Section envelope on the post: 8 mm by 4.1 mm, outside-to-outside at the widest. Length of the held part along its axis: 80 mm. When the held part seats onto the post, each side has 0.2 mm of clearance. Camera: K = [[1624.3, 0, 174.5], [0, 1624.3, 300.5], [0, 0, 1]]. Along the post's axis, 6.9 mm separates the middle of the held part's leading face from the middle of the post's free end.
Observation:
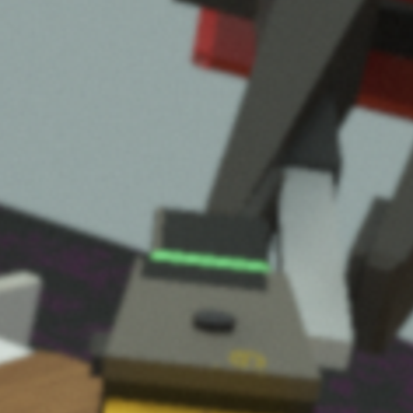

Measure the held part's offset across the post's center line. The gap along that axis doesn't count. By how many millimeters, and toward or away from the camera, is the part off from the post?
18.6 mm toward the camera.

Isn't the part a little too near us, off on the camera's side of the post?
Yes

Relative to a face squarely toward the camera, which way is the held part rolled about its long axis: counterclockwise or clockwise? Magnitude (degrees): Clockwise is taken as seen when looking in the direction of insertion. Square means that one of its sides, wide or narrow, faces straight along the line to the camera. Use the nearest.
clockwise, 6°
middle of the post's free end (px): [316, 350]
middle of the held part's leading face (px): [207, 246]
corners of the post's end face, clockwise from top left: [286, 331], [352, 341], [345, 369], [280, 360]
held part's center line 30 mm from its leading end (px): [203, 394]
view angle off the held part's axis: 28°
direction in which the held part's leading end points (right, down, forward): [0.03, -0.50, 0.86]
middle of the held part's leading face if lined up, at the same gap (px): [319, 382]
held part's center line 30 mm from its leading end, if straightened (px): [203, 394]
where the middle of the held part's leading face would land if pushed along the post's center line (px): [208, 217]
